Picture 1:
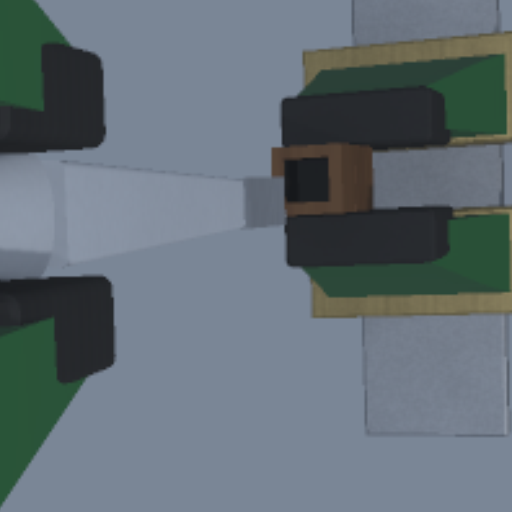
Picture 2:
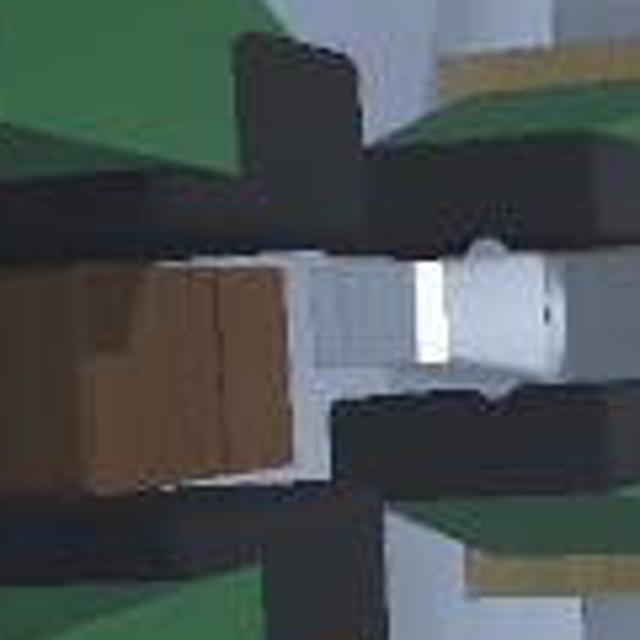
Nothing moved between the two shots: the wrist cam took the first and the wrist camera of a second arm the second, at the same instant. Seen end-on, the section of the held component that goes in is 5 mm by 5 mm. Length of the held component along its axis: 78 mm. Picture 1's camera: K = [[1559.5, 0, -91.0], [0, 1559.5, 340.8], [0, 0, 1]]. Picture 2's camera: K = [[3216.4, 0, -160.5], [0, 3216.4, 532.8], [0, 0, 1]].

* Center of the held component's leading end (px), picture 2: [362, 315]
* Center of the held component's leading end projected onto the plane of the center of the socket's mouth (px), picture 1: [309, 199]
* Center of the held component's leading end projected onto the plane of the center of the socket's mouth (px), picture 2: [198, 316]
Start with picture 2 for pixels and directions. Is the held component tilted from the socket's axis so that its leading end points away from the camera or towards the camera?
Towards
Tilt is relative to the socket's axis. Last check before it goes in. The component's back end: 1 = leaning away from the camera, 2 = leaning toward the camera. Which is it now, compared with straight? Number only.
1
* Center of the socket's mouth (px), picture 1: [306, 180]
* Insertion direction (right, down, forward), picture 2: [-0.42, 0.06, -0.91]
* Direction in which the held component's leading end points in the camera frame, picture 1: [0.53, -0.09, 0.84]
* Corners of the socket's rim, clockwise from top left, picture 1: [283, 159], [328, 156], [329, 201], [285, 203]
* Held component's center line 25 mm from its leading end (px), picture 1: [170, 207]
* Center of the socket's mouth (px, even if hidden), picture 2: [195, 372]
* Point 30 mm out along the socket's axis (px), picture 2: [384, 361]
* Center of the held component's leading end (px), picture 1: [262, 202]
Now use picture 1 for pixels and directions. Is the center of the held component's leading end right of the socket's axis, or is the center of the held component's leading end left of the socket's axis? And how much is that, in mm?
0 mm
